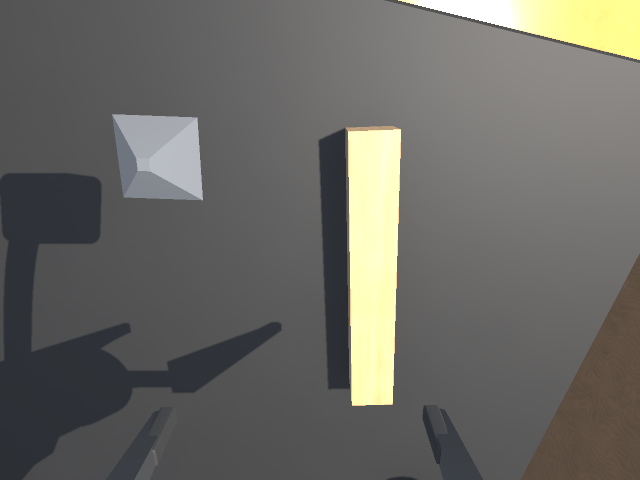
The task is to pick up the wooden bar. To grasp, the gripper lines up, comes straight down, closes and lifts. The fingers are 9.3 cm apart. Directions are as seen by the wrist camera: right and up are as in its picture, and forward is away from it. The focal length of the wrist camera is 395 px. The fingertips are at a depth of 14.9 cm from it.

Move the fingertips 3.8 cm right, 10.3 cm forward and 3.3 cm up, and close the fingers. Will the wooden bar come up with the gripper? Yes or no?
Yes

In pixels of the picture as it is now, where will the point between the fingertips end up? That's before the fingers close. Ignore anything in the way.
(366, 289)

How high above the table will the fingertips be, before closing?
1.6 cm

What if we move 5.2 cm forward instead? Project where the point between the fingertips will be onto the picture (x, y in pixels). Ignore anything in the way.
(304, 367)

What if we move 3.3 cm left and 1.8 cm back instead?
(199, 435)

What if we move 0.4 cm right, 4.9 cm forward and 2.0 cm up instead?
(312, 329)

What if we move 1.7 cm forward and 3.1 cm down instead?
(301, 468)

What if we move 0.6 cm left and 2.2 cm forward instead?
(288, 390)

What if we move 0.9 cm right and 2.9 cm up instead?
(324, 337)

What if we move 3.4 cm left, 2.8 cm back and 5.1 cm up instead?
(184, 286)
